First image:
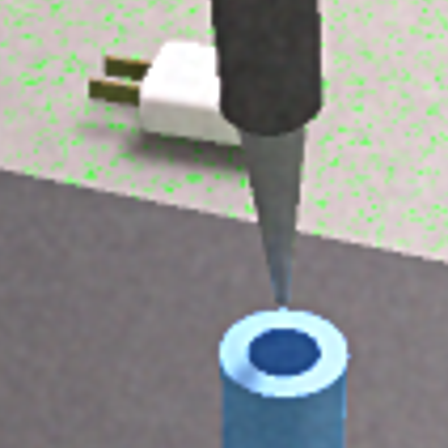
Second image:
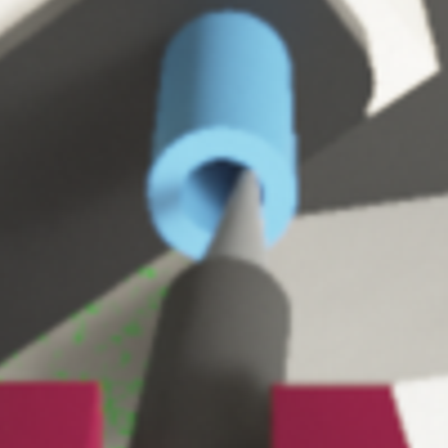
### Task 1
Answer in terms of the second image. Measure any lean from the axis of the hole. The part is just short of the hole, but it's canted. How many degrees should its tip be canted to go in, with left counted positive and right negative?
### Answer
+4°
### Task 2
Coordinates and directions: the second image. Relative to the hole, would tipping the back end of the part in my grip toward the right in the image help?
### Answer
Yes
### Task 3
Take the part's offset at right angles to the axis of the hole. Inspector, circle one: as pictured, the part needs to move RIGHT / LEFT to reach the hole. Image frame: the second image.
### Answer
Left
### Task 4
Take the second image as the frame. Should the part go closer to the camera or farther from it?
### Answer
Farther
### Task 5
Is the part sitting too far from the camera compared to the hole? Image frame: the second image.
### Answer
No
